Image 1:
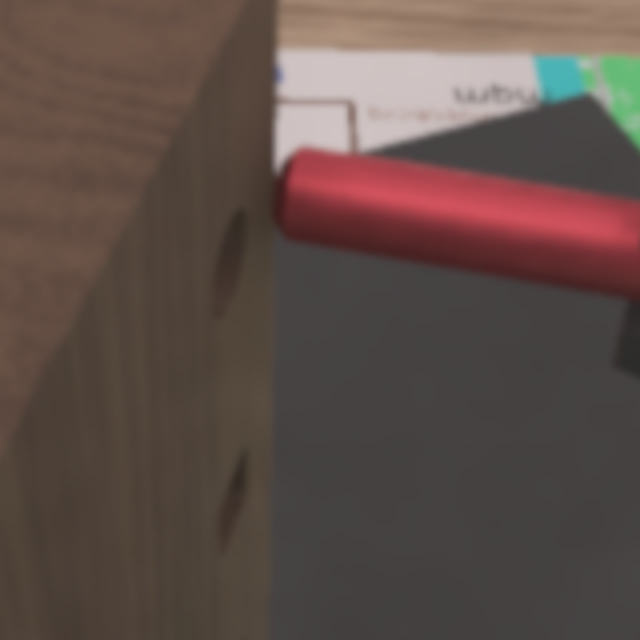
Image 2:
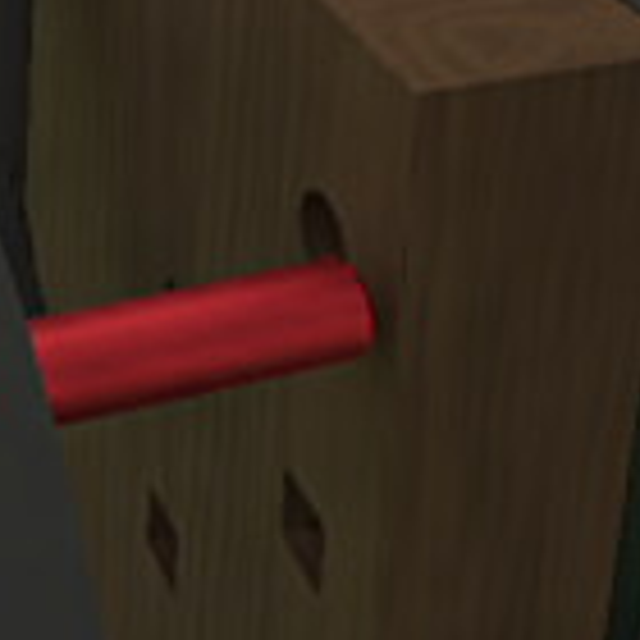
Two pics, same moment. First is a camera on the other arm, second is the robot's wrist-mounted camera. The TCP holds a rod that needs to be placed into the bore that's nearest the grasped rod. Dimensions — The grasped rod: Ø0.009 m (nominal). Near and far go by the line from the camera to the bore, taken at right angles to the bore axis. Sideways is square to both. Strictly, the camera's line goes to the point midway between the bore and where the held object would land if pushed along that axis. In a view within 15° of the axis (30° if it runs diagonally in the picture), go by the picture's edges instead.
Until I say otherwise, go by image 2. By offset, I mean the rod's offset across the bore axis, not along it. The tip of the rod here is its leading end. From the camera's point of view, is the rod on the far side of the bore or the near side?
The near side
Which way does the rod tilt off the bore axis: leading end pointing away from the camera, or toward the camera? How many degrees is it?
3° away
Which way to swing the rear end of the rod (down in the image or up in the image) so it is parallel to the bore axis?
up
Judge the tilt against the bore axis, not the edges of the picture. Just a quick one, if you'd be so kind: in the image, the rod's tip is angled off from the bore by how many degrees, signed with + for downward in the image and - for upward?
-2°
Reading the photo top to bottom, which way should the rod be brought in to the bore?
Toward the top
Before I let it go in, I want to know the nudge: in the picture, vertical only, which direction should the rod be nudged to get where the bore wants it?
Up
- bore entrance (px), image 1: (229, 263)
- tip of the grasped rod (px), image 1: (279, 190)
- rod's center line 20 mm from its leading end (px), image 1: (493, 227)
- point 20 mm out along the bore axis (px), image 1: (449, 313)
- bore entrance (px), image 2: (322, 241)
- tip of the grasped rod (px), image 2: (358, 304)
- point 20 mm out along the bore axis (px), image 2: (125, 275)
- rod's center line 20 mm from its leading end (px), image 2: (154, 348)
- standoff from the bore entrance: 1.6 mm
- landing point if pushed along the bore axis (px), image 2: (373, 302)
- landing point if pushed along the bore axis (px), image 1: (263, 187)
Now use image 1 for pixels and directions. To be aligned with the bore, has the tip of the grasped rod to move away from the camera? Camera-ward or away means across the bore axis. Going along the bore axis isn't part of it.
no
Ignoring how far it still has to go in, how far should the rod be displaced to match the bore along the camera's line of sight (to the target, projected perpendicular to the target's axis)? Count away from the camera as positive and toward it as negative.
-7.1 mm
